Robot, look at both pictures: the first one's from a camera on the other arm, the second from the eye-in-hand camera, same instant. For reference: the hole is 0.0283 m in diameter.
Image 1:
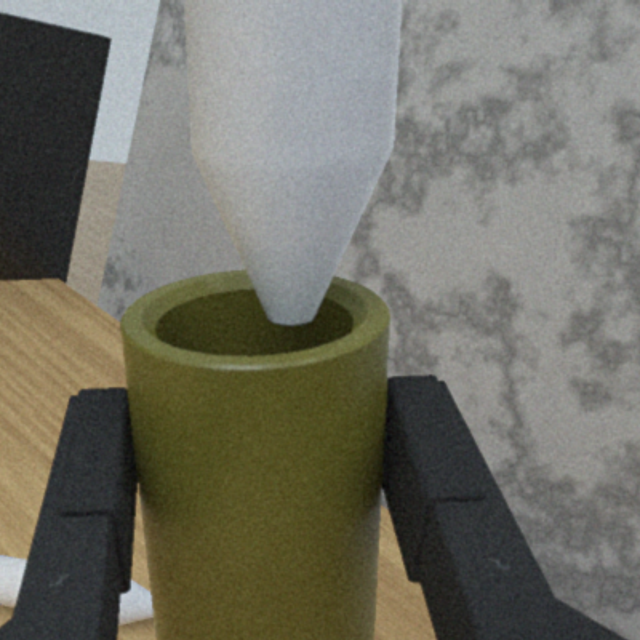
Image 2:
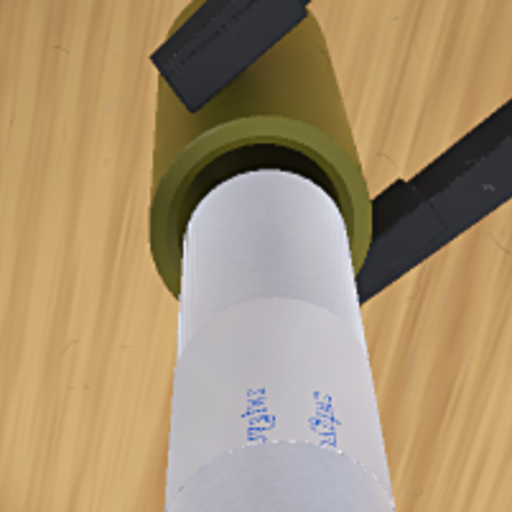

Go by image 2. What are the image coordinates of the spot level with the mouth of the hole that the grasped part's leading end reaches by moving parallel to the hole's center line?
(262, 194)

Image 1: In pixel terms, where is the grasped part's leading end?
(290, 316)

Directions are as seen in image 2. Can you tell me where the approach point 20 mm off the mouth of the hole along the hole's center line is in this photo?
(265, 282)

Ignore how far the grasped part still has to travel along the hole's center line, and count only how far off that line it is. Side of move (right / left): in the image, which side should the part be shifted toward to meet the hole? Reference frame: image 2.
Left

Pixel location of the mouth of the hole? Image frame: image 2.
(259, 231)

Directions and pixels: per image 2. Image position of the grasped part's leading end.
(262, 195)

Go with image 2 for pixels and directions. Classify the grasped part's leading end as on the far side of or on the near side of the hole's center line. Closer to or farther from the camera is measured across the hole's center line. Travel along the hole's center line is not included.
near side

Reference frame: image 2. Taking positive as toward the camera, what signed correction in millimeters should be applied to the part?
-6 mm

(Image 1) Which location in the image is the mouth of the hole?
(253, 310)

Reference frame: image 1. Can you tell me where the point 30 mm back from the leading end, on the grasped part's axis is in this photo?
(291, 83)

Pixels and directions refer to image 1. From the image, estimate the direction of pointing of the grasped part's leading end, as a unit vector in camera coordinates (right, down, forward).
[0.05, 0.90, 0.42]

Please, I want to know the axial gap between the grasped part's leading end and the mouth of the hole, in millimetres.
0 mm

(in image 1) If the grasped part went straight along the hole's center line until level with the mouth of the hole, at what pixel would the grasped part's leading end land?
(290, 317)

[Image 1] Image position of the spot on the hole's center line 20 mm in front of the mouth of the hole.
(248, 167)

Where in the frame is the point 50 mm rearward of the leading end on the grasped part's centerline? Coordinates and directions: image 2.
(269, 336)

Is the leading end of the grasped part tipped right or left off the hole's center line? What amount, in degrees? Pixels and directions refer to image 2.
right, 1 degree

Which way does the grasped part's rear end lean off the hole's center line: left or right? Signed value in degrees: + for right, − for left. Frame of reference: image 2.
-1

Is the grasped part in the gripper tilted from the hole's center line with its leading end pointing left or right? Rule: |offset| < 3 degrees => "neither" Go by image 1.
neither
